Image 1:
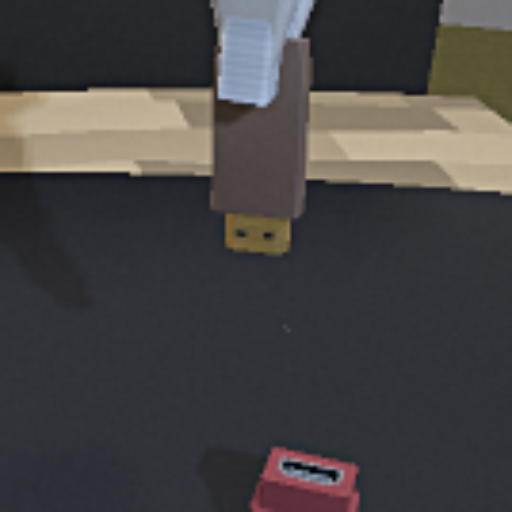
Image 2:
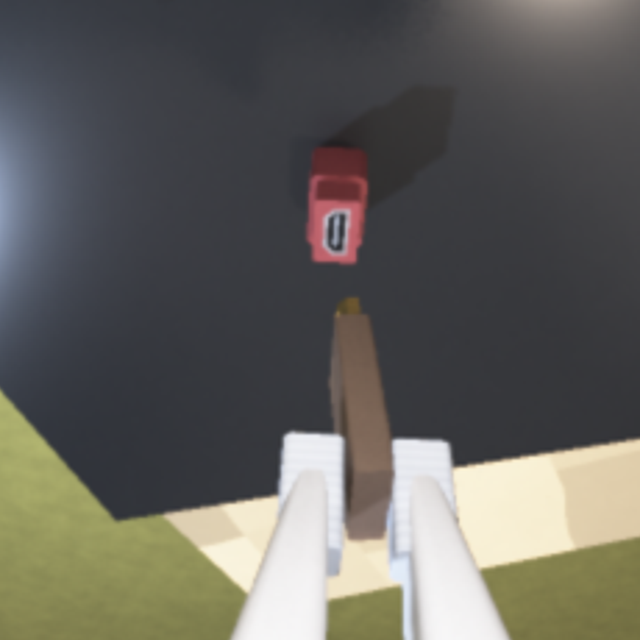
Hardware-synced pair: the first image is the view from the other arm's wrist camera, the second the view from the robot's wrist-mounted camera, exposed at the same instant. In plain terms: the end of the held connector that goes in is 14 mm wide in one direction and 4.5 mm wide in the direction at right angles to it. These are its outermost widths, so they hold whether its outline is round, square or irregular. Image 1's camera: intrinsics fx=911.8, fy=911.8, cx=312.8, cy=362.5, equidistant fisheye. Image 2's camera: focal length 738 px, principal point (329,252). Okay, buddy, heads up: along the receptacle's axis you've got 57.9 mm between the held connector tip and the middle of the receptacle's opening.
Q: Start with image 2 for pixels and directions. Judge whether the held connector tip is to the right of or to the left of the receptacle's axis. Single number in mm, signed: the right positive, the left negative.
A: 3
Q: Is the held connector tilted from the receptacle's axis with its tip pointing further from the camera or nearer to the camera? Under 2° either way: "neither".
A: Further
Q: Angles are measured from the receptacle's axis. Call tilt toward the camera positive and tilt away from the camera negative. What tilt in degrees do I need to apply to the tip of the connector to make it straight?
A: +5°
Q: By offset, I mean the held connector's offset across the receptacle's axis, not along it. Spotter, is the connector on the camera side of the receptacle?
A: Yes
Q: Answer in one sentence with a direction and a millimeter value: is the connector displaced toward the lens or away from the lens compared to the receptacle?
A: It is displaced 20 mm toward the lens.
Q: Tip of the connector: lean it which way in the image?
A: Right
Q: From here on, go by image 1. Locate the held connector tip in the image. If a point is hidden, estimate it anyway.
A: (256,249)
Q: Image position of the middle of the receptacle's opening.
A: (310,472)
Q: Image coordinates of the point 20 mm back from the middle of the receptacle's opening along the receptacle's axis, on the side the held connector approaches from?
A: (320,409)
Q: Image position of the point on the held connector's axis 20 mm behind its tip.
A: (259,163)
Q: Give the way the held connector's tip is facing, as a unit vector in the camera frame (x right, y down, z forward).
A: [-0.05, 0.89, 0.46]
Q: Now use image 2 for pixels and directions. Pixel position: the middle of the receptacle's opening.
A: (336,232)
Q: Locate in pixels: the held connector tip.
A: (345,322)
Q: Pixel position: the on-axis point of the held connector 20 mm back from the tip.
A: (354,387)
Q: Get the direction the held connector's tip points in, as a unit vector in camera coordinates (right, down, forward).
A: [-0.07, -0.56, 0.82]
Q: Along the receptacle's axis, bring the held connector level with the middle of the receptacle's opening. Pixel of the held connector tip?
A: (347,176)
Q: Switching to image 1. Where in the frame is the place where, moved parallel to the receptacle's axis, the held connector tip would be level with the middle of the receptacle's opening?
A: (237,450)
